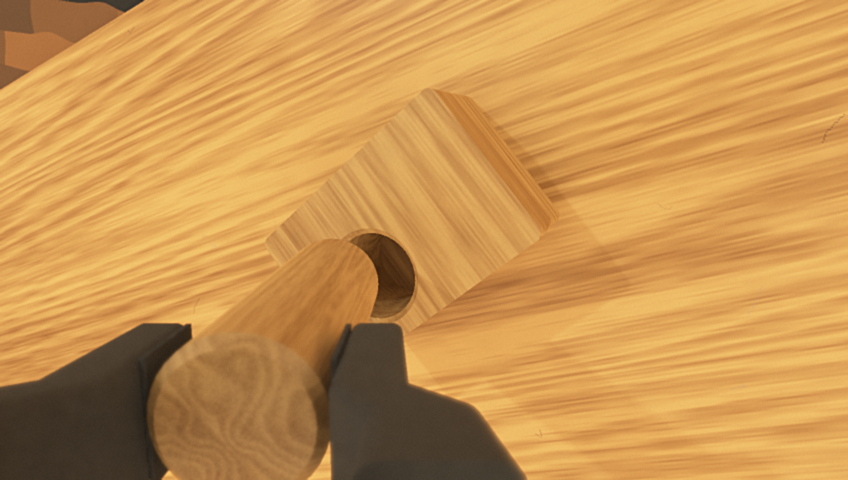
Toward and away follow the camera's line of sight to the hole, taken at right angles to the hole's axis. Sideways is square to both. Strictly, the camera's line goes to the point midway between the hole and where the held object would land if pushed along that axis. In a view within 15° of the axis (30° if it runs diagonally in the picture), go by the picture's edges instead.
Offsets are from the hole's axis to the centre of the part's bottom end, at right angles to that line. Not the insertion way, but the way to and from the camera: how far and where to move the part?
1.0 mm closer to the camera

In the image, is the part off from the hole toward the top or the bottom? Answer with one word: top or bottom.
top

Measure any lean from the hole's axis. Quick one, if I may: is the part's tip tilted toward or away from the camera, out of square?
Away

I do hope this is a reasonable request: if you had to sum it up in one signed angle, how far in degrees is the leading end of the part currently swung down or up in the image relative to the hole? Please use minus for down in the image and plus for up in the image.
+9°

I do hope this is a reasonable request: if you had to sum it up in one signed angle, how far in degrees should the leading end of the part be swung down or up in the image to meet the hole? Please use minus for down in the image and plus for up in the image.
-9°

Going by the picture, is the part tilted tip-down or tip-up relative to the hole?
tip-up
